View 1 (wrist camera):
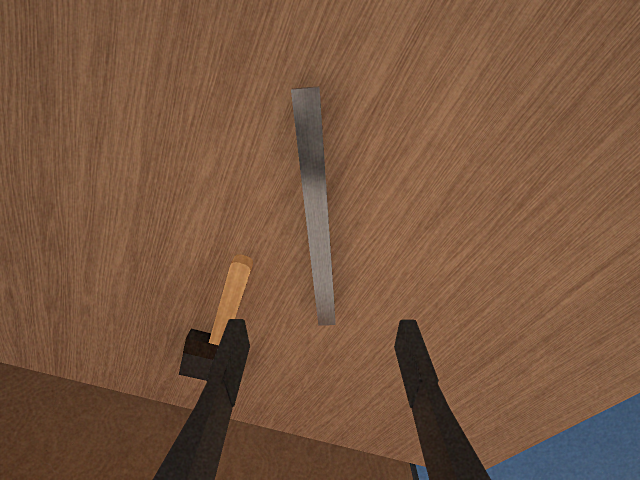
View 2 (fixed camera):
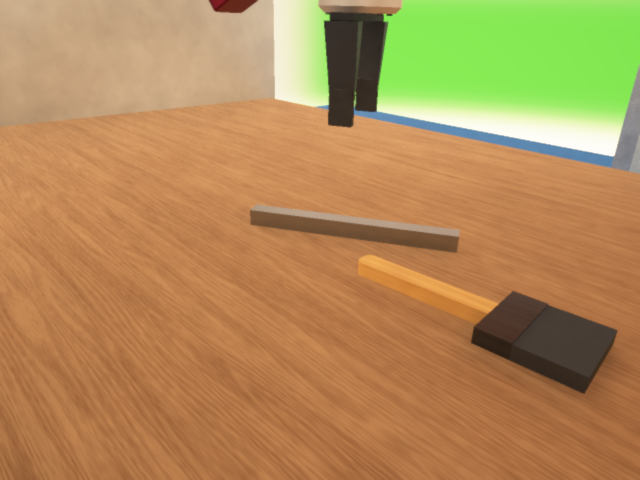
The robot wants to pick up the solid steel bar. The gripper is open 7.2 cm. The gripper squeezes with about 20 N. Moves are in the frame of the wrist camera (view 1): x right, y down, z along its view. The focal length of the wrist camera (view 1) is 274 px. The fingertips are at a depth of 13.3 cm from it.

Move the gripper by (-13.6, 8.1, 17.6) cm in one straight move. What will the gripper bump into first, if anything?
The paintbrush

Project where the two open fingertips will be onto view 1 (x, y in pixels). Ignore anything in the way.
(168, 352) and (232, 352)

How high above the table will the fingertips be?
0.7 cm
